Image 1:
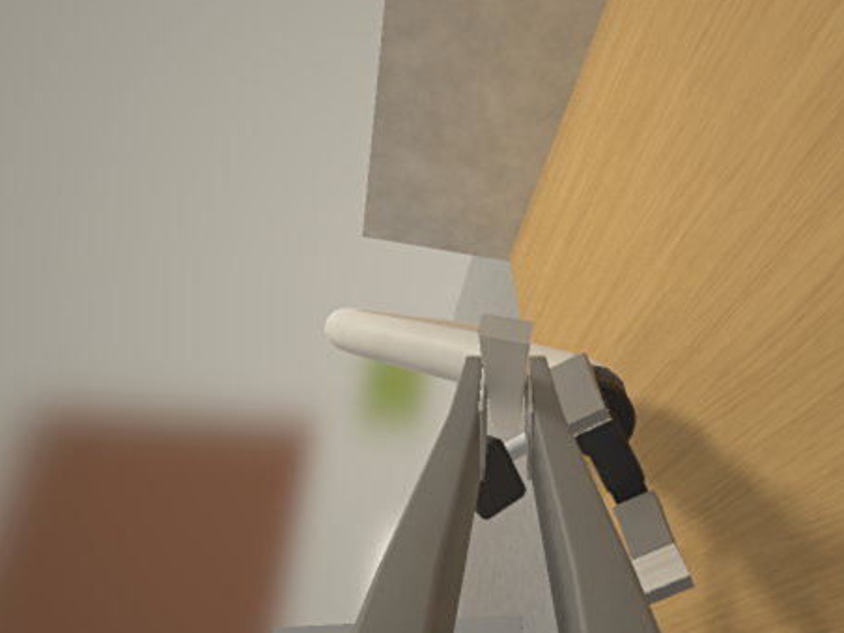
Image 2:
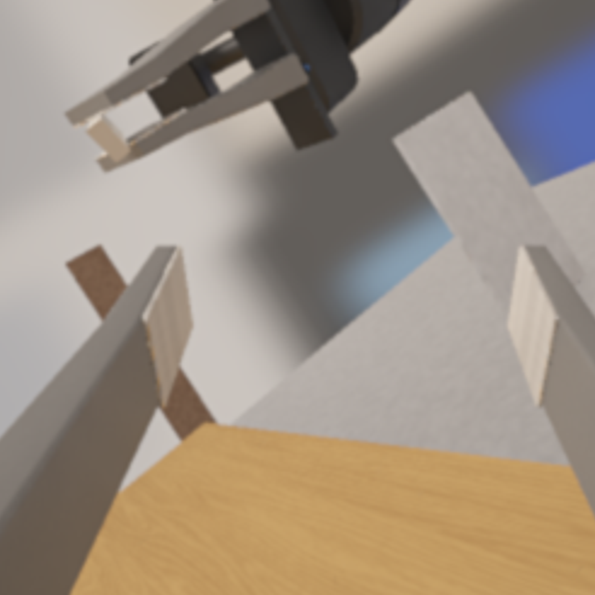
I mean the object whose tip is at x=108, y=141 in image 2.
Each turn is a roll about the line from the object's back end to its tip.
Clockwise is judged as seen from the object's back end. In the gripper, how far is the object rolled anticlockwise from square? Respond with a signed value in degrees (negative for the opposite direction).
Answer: -11
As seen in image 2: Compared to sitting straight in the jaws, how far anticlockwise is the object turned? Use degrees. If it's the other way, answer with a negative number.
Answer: 11
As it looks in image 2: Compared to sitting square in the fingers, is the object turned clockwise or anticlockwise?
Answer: Anticlockwise
